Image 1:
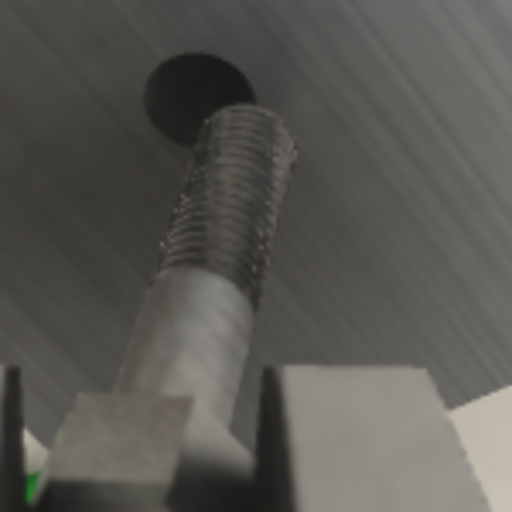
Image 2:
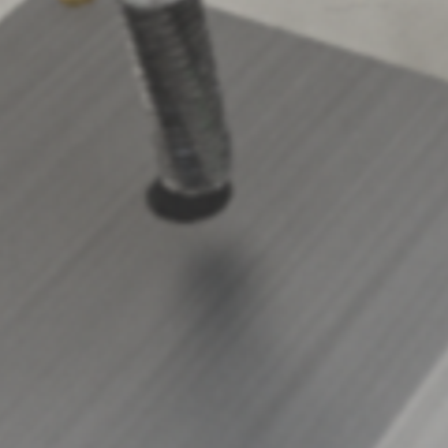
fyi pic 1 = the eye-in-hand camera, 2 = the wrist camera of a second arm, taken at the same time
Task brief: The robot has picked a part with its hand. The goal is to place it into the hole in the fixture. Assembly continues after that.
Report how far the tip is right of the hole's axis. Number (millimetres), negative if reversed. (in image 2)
1.4

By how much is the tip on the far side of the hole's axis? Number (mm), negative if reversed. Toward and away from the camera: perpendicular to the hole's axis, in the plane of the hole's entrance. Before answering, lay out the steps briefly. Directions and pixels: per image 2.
Image 2: tip at (198, 171), hole at (189, 194)
Image 1: tip at (249, 143), hole at (199, 102)
Let g be the gap along the axis, d the offset away from image 2's camera, and s the offset to the right in image 2
s ≈ 1.4 mm
In image 2 it looks 2.1 mm out along the axis: 0.77 g + 0.63 d = 2.1
In image 1 it looks 4.7 mm across the axis (right is positive): -1.0 d - 0.05 s = 4.7
Solving: g = 6.6 mm, d = -4.8 mm
Answer: -4.8

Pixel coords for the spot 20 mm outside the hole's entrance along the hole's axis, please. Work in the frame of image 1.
(160, 236)

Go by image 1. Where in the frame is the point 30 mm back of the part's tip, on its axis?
(174, 395)

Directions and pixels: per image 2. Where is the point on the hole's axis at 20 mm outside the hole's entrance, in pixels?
(159, 35)

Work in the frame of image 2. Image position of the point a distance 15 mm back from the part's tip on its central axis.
(170, 44)

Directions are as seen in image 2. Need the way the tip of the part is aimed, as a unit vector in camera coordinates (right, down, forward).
[0.07, 0.64, 0.77]

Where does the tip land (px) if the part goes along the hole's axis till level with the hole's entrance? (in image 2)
(207, 220)

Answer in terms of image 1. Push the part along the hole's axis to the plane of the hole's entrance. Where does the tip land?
(258, 102)

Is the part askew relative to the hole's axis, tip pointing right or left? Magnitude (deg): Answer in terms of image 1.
right, 2°

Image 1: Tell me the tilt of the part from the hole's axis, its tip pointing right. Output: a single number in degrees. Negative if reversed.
2
